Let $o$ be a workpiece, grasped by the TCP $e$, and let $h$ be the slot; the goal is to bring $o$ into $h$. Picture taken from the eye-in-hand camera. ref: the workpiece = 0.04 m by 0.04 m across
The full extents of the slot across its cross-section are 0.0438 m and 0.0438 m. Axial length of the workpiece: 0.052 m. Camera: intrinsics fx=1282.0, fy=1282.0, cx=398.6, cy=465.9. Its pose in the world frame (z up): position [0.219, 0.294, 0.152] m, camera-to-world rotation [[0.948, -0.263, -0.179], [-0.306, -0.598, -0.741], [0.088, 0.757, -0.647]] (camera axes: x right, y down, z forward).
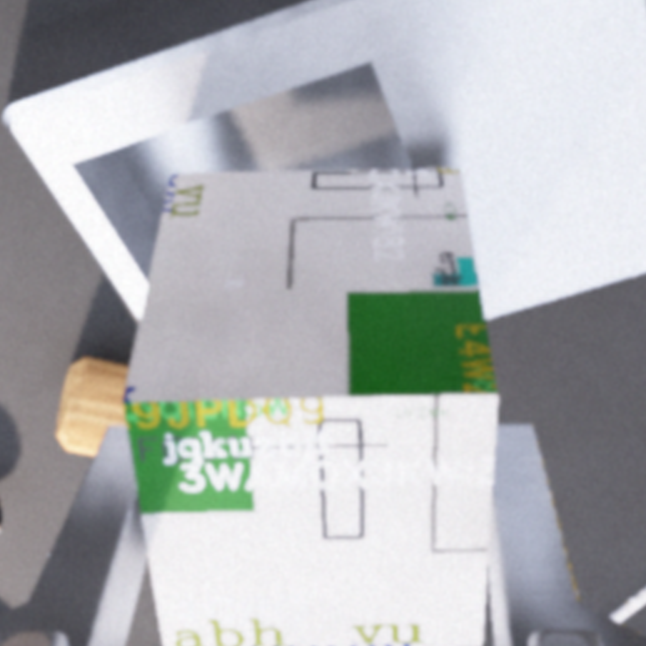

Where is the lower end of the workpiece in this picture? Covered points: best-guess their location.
(322,294)
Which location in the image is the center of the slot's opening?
(278,233)
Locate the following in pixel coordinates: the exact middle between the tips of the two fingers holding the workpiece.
(321,459)
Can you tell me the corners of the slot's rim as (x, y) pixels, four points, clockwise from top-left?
(69,163), (371,61), (461,294), (203,372)
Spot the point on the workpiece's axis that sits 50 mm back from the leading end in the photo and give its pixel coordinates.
(318,521)
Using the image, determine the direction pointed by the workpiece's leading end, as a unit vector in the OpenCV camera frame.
[-0.04, -0.64, 0.77]
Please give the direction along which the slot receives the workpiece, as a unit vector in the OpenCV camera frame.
[-0.09, -0.76, 0.65]
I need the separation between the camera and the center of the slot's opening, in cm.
19.2 cm
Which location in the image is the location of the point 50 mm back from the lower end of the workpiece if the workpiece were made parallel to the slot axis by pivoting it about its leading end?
(342,566)
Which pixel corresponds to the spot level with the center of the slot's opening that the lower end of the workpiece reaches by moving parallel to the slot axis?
(320,268)
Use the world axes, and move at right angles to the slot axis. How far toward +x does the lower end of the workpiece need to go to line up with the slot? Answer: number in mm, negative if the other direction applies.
-3.3
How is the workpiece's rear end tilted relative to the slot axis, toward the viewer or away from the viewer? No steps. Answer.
Toward
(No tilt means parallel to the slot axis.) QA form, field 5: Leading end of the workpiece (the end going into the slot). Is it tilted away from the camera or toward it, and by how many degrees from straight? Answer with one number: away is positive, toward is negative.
10°
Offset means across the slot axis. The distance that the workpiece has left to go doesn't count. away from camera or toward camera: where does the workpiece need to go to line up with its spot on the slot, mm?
toward camera, 7.1 mm
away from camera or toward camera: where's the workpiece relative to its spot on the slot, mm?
away from camera, 7.1 mm
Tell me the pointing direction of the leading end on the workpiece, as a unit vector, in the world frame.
[0.00, -0.17, -0.98]
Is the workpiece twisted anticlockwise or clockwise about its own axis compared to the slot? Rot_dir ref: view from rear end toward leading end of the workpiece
Clockwise
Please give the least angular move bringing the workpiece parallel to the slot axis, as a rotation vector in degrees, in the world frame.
[10, 0, 0]
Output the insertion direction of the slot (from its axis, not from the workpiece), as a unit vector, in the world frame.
[0.00, 0.00, -1.00]
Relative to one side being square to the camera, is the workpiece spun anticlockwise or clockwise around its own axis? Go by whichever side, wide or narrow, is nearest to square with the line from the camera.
Anticlockwise
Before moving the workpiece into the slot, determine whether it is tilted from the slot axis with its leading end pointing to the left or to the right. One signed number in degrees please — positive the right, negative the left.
3
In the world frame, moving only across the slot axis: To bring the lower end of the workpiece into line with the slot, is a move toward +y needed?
Yes
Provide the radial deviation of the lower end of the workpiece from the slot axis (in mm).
9.3 mm
